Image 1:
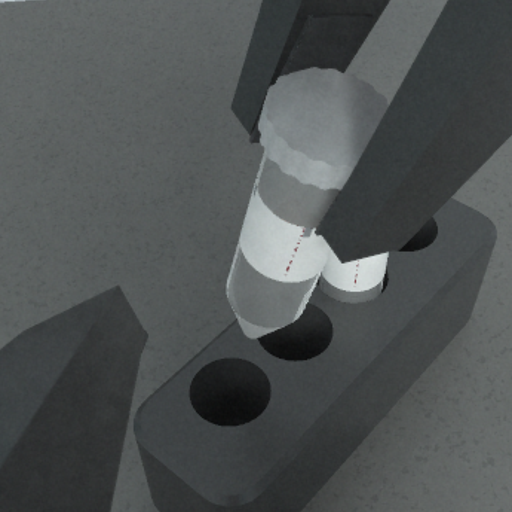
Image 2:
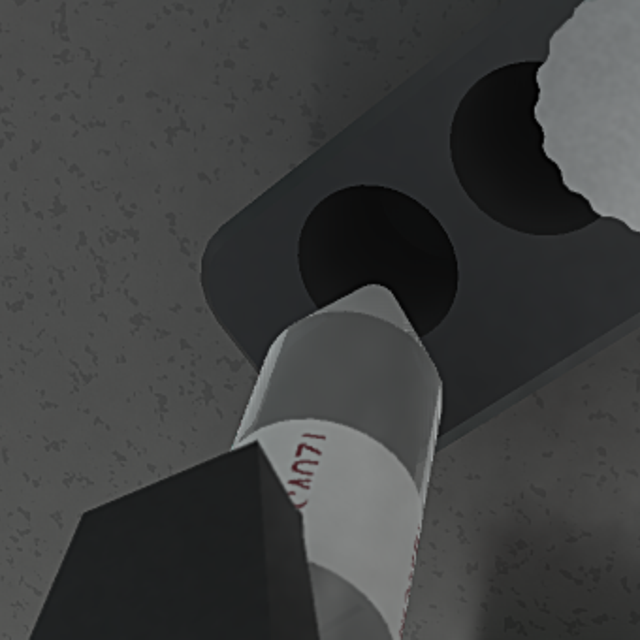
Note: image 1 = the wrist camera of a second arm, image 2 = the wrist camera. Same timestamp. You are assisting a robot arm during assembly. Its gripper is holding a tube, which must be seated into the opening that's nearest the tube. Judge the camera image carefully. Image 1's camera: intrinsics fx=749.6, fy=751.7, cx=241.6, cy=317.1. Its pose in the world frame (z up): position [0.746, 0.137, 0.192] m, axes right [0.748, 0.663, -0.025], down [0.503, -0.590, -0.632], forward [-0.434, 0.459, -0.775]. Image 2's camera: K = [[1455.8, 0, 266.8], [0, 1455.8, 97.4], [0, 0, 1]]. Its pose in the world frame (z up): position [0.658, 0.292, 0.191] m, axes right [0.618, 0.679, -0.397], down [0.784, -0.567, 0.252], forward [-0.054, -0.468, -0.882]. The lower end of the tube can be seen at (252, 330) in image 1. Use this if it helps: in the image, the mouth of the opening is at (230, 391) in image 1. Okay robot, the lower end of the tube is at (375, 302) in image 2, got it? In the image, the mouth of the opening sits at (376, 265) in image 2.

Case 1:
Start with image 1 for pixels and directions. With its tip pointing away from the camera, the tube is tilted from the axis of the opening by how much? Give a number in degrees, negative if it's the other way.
7.6
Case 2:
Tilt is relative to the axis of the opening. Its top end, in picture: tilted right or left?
right
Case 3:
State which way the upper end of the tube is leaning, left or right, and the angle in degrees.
Right, 11.4 degrees
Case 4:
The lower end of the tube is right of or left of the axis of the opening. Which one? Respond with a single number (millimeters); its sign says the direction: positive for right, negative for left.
5.9
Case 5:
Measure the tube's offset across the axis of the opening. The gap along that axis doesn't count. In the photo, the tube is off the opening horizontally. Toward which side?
The right side
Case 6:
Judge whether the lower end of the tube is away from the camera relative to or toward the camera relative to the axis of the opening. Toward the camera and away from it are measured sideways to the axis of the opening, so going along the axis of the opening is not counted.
Away
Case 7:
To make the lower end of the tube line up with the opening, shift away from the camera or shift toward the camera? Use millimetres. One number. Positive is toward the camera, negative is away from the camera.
4.2
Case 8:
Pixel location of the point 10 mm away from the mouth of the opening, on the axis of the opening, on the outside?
(228, 367)
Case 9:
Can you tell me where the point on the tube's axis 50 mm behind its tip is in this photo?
(306, 185)
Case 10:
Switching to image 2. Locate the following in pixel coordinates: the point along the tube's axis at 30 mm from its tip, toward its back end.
(325, 484)
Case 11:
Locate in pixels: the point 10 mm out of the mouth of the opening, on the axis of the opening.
(346, 296)
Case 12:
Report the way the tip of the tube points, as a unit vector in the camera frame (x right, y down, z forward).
[0.21, -0.40, 0.89]
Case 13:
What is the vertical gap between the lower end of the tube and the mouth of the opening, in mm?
18.2 mm
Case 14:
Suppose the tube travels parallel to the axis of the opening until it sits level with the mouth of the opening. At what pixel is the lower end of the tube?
(427, 243)
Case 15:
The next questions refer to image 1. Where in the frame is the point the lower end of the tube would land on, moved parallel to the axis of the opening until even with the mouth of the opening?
(253, 375)
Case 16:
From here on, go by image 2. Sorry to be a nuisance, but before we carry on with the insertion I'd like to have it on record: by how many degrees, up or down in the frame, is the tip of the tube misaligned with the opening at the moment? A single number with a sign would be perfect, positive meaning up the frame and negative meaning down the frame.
+8.2°
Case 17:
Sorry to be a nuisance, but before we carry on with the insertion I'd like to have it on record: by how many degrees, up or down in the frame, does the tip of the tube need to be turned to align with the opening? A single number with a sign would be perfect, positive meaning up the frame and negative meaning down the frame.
-8.2°
